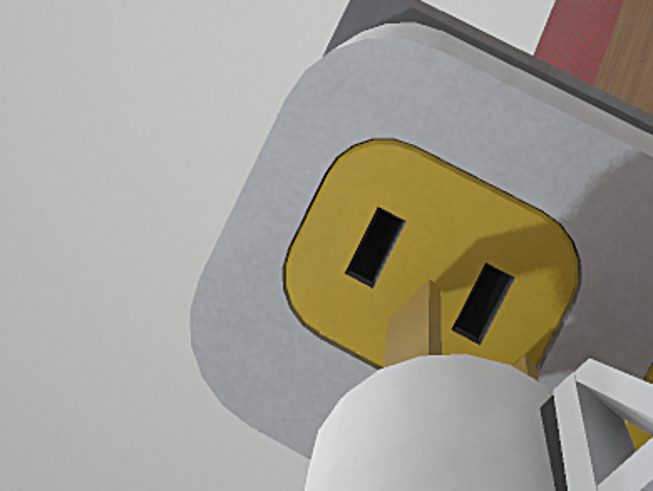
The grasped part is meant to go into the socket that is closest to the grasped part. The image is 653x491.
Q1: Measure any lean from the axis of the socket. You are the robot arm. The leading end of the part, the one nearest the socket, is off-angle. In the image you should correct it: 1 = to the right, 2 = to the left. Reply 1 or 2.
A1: 1
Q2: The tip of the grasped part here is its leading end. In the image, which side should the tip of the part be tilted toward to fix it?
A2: Right
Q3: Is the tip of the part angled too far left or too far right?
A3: Too far left
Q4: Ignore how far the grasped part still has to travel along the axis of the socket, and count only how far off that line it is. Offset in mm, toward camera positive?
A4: -4.7 mm
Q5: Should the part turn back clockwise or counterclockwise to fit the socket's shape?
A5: counterclockwise
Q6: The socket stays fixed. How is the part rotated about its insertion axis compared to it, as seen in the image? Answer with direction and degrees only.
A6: clockwise 15 degrees
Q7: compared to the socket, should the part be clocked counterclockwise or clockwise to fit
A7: counterclockwise
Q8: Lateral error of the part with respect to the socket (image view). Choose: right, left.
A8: Right
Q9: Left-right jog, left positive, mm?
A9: 3.9 mm
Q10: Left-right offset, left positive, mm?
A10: -3.9 mm
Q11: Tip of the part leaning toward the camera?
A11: Yes
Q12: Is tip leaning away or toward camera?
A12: toward
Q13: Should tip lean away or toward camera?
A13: away
